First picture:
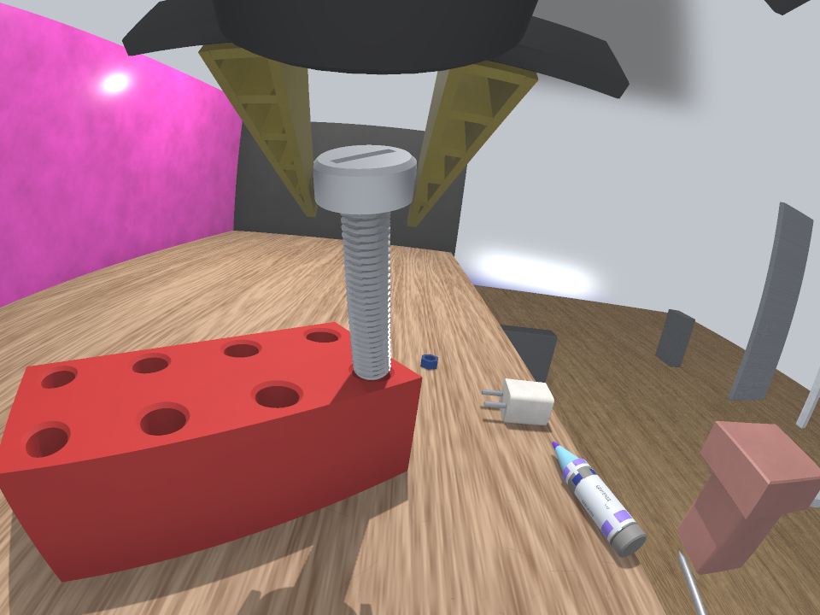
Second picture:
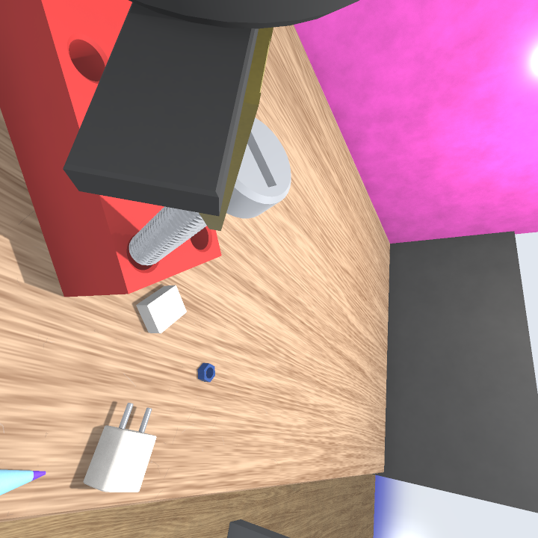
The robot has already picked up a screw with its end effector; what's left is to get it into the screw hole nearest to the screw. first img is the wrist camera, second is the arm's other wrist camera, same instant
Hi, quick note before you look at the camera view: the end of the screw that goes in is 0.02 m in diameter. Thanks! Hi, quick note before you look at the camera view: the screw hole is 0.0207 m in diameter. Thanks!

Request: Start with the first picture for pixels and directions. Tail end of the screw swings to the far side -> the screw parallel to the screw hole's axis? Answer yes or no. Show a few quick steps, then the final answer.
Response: If it were straight, the screw would be seen about 64° from end-on
It's seen about 43° from end-on
Its tail end leans 64 - 43 = 21° to the near side, so its tip points to the far side
So: yes

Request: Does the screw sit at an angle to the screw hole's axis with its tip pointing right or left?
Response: right

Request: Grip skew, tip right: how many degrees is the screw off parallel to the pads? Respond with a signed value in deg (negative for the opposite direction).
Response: 6

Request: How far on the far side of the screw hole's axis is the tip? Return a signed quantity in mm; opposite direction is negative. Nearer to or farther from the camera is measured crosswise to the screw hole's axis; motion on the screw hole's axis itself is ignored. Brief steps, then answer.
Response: The first picture: tip at (371,366), screw hole at (371,370)
The second picture: tip at (145,250), screw hole at (144,252)
Let g be the gap along the axis, d the offset away from the first picture's camera, and s the offset to the right in the first picture
s ≈ -0.2 mm
In the first picture it looks 1.9 mm out along the axis: 0.89 g + 0.45 d = 1.9
In the second picture it looks -1.5 mm across the axis (down is positive): 0.51 d + 0.86 s = -1.5
Solving: g = 3.5 mm, d = -2.6 mm
So: -2.6
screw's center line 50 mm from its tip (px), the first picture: (367,287)
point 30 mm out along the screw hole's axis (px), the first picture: (376,317)
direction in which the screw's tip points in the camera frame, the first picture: [-0.03, 0.79, 0.61]
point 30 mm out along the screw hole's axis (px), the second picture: (180,248)
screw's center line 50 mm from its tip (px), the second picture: (183,217)
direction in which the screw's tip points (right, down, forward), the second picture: [-0.64, 0.29, 0.71]
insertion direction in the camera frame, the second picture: [-0.86, 0.07, 0.51]
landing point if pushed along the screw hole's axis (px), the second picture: (141,250)
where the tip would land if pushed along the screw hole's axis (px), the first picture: (371,372)

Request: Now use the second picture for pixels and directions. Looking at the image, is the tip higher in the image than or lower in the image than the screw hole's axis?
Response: higher
